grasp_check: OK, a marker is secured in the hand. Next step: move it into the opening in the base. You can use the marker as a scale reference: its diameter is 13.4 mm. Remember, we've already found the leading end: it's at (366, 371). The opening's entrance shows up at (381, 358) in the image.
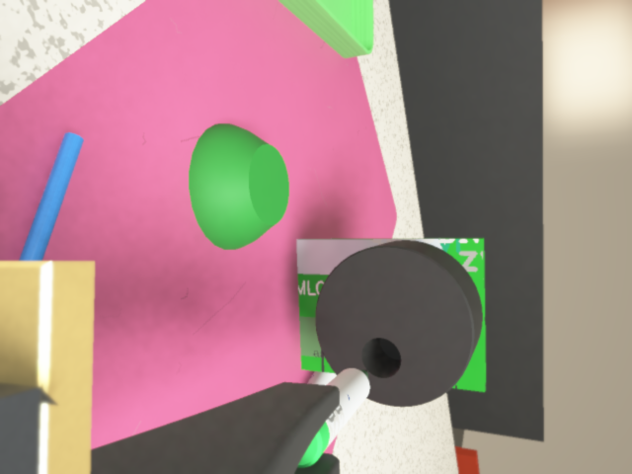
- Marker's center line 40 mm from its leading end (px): (343, 394)
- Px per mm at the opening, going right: 2.1
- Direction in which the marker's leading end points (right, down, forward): [0.30, 0.05, 0.95]
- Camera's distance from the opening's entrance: 23.8 cm
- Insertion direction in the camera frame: [0.42, -0.07, 0.91]
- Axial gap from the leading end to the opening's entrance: 17.9 mm
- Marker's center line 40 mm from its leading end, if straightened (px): (330, 406)
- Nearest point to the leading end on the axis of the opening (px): (368, 370)
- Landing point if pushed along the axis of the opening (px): (378, 359)
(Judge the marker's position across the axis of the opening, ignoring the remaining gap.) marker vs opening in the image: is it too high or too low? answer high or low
low
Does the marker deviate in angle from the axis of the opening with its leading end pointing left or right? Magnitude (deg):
Left, 7°
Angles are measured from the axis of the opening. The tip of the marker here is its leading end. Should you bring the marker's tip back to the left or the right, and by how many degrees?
The right, 7°
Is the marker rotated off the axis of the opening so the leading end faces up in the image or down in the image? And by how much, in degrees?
Down, 7°
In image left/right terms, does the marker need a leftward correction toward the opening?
No
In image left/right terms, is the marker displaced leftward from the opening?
Yes
